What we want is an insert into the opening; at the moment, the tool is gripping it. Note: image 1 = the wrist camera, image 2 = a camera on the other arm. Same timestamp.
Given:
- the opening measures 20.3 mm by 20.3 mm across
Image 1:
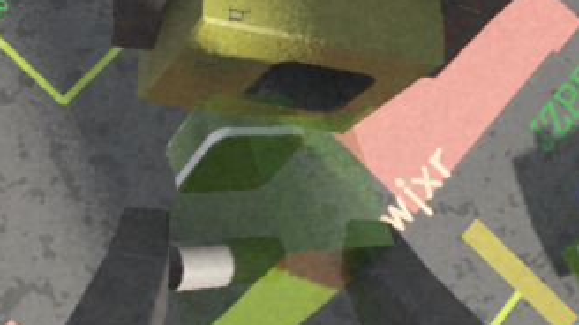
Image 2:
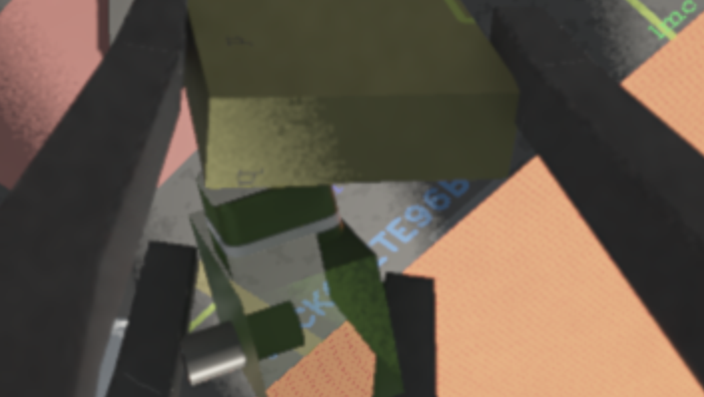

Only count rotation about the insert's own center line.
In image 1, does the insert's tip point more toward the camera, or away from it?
away
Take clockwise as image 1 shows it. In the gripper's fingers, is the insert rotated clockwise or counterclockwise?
clockwise
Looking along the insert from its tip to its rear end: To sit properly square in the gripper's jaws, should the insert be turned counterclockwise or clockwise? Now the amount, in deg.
clockwise, 21.6 deg
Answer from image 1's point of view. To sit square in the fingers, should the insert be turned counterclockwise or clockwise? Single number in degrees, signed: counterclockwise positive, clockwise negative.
21.6
